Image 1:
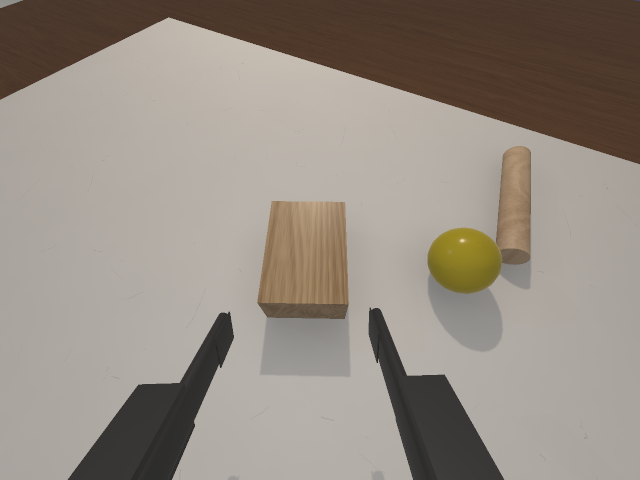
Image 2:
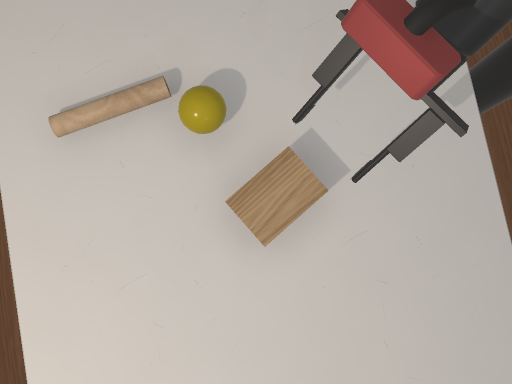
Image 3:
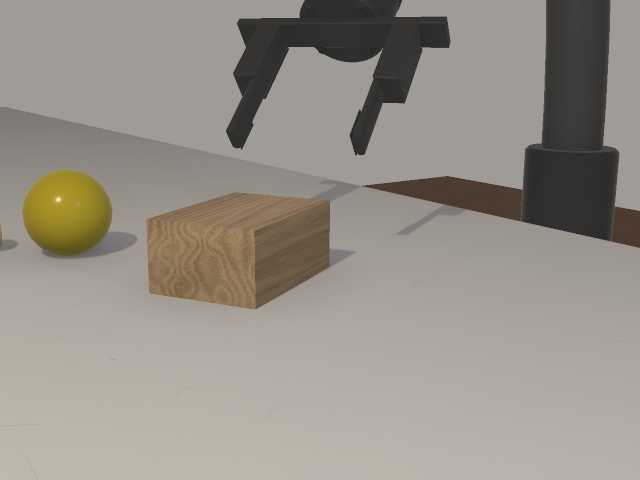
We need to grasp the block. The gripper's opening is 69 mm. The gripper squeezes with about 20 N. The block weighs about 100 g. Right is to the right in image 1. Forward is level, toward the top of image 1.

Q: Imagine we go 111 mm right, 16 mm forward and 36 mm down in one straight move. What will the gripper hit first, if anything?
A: Nothing
